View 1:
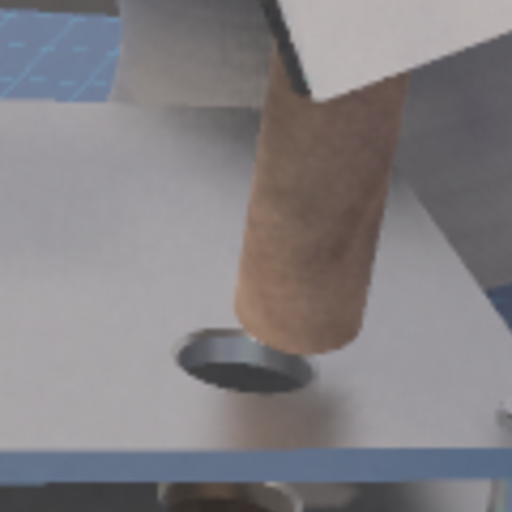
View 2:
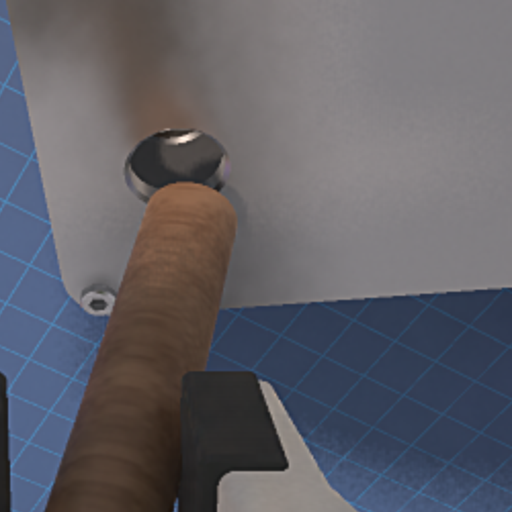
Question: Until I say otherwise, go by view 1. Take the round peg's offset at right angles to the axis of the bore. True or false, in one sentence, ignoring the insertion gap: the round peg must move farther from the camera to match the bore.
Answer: False, it must not move farther from the camera.
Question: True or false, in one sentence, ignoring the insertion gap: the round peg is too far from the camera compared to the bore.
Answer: True, it is too far from the camera.
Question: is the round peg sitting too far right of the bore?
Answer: yes
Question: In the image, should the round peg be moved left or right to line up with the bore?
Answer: Left
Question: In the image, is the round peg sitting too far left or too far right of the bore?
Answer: Right
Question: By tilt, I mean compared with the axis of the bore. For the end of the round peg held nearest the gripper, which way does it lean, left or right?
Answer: right
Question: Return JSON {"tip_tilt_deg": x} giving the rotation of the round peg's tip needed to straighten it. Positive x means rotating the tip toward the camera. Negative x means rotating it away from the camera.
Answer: {"tip_tilt_deg": 14.6}
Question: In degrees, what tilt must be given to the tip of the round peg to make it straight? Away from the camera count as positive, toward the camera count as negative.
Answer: -14.6°
